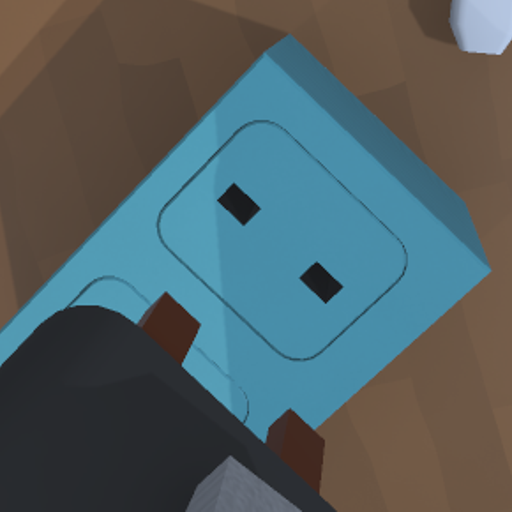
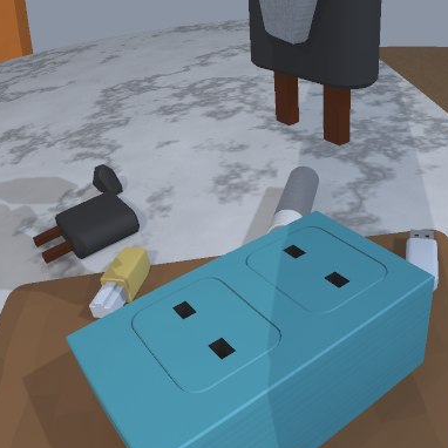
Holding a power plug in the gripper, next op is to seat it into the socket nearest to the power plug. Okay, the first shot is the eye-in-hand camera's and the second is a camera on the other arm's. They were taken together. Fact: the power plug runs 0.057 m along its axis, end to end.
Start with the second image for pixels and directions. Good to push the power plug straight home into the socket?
Yes. It's lined up and straight, so push it straight in.
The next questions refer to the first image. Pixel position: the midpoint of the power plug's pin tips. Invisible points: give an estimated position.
[236, 373]
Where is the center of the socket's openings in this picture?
[280, 243]
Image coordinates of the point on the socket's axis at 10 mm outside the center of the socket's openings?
[273, 263]
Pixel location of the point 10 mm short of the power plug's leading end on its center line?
[220, 420]
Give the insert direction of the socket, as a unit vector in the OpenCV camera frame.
[0.10, -0.16, 0.98]
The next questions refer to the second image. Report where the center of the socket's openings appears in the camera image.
[314, 265]
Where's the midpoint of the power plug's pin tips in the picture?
[310, 131]
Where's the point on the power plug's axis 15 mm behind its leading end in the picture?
[309, 81]
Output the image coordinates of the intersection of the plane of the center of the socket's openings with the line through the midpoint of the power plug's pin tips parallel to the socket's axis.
[315, 264]
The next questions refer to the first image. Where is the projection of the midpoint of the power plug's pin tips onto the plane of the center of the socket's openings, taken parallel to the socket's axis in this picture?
[281, 241]
